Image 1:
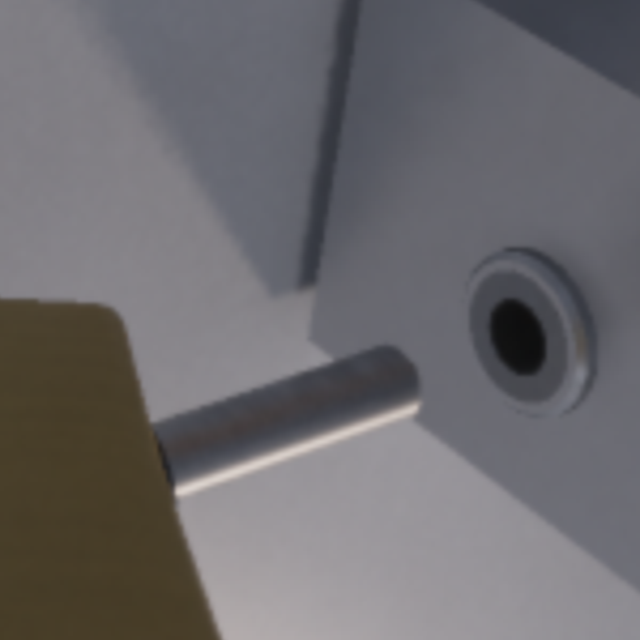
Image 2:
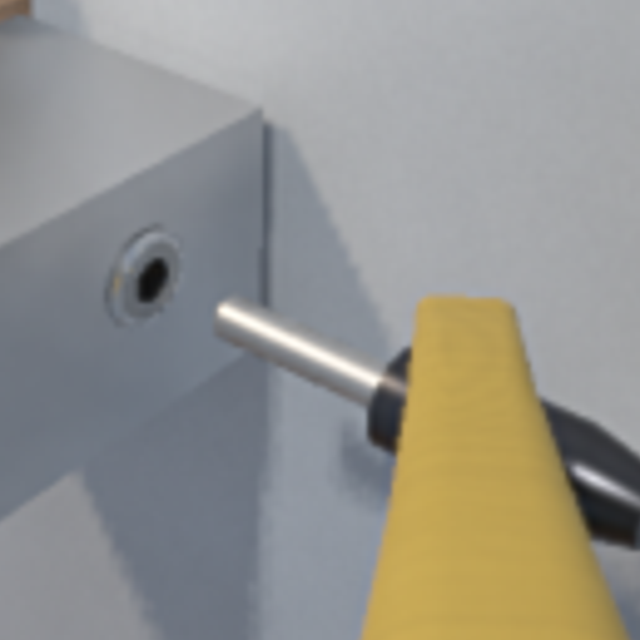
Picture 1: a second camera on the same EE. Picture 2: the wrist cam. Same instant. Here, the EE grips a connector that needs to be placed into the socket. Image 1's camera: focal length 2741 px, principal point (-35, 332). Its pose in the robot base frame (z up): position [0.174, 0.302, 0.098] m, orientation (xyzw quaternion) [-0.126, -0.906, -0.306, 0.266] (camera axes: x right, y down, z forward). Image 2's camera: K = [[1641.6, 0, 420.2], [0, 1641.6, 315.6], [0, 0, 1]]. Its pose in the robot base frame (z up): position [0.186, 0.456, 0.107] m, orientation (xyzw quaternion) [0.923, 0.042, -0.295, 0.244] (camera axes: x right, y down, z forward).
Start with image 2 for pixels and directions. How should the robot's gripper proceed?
It's lined up and straight, so guide it straight in.
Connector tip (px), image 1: (402, 379)
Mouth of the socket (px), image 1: (518, 337)
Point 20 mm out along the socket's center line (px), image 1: (220, 445)
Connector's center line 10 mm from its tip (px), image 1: (250, 432)
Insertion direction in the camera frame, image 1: [0.83, -0.26, 0.50]
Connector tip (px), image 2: (224, 314)
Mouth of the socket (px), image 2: (151, 281)
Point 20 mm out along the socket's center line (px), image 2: (336, 366)
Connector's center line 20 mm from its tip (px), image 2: (419, 405)
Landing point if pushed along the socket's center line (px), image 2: (152, 281)
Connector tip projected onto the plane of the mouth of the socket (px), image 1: (518, 336)
